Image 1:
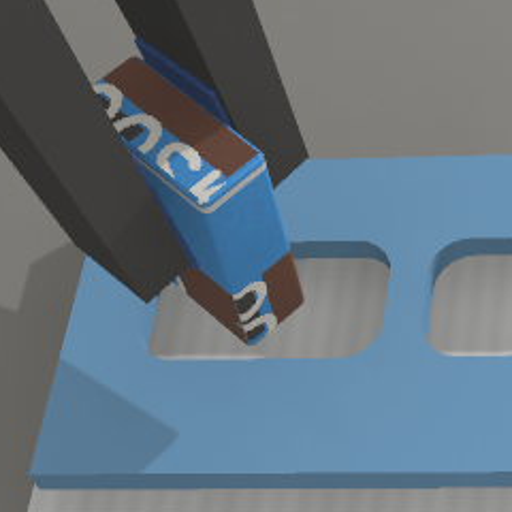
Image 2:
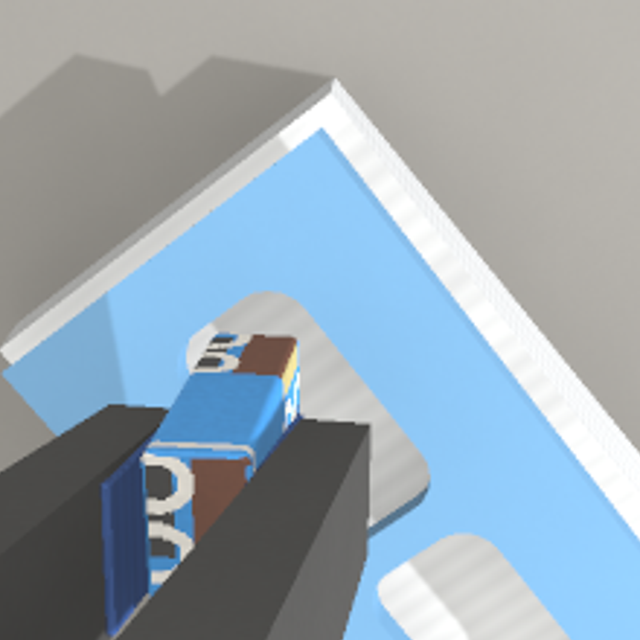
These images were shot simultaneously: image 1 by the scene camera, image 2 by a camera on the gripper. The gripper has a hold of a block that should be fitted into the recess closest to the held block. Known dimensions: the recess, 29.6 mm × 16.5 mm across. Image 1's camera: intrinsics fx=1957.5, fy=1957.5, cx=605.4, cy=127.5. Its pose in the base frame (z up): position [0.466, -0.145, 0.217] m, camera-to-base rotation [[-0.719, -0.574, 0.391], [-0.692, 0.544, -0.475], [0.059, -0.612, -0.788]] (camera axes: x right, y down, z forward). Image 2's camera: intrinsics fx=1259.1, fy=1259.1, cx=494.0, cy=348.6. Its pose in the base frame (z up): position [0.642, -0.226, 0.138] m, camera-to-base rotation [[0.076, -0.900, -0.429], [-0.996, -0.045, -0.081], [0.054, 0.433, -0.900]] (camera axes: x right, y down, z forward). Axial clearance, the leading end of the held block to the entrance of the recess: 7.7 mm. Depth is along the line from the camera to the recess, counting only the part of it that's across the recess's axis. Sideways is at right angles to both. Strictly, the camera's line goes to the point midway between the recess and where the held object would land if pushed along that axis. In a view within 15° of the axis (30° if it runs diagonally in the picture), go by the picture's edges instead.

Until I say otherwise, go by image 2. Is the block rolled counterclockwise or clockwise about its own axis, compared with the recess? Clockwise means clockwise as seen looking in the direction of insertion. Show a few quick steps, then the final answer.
Across its leading end, its midline runs from [215, 431] to [300, 435]
Matched to the recess, that would run from [225, 456] to [290, 410]
So it's rolled about 39° clockwise
Final answer: Clockwise
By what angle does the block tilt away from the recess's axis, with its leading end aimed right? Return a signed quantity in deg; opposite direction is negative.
-4
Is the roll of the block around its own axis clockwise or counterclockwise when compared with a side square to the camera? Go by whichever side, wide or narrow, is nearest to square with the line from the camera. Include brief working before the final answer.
Across its leading end, its midline runs from [215, 431] to [300, 435]
Square to the camera, that would run from [217, 417] to [297, 449]
So it's rolled about 21° counterclockwise
Final answer: Counterclockwise
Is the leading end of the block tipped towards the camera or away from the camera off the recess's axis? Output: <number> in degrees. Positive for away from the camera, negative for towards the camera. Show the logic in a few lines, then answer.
If it were straight, the block would be seen about 25° from end-on
It's seen about 27° from end-on
Its back end leans 27 - 25 = 2° away from the camera, so its leading end points towards the camera
Final answer: -2
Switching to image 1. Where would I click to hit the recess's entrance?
[265, 299]
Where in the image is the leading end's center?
[217, 273]
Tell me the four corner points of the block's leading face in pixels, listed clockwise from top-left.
[129, 247], [186, 201], [308, 301], [251, 350]
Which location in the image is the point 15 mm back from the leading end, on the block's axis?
[191, 196]
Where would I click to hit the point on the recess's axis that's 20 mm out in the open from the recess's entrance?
[221, 200]
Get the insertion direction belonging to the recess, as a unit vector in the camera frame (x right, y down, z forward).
[0.11, 0.62, 0.78]
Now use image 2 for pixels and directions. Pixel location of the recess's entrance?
[304, 424]
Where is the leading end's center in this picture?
[258, 433]
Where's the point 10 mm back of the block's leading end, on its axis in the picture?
[239, 477]
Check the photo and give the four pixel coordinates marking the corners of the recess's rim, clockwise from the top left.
[158, 361], [276, 273], [447, 486], [330, 564]
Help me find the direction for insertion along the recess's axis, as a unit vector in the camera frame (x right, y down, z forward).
[0.05, -0.31, 0.95]
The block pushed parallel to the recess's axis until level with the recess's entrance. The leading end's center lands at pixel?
[274, 407]
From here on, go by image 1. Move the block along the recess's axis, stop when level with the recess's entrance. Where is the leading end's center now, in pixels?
[234, 309]
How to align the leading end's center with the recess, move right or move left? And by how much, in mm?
3.7 mm right
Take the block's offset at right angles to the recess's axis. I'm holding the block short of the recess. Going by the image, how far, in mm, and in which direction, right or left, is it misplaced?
3.7 mm, left
